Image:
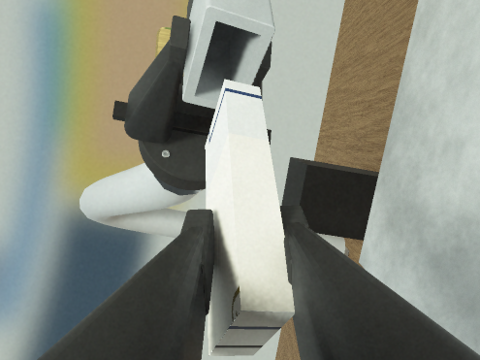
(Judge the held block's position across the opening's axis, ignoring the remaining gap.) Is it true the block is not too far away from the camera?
No
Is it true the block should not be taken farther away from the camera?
Yes
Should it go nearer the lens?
Yes
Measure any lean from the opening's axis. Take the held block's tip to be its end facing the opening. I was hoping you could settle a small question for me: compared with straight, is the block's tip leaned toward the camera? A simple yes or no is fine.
No
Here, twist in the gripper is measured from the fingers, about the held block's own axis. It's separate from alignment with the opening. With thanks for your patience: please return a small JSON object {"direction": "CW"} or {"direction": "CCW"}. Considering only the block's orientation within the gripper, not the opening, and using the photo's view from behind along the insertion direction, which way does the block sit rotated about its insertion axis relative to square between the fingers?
{"direction": "CW"}
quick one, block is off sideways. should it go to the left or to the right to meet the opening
to the left
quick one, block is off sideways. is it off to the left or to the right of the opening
to the right
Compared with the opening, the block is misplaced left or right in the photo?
Right
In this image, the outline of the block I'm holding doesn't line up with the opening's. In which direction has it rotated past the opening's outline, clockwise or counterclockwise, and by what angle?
Counterclockwise, 2°.
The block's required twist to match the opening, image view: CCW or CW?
CW
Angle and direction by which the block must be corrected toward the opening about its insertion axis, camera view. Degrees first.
2° clockwise
